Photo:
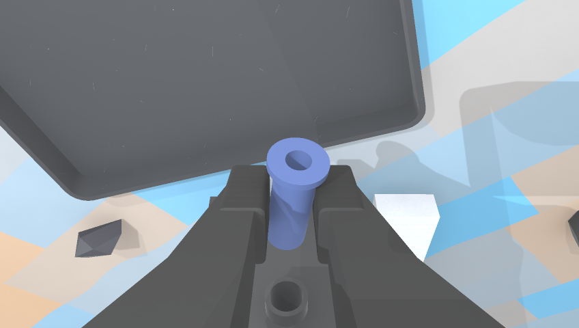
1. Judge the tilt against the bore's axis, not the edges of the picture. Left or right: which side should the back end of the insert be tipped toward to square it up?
Left
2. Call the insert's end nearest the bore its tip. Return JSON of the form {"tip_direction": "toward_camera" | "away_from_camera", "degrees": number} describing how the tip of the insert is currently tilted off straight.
{"tip_direction": "away_from_camera", "degrees": 4}
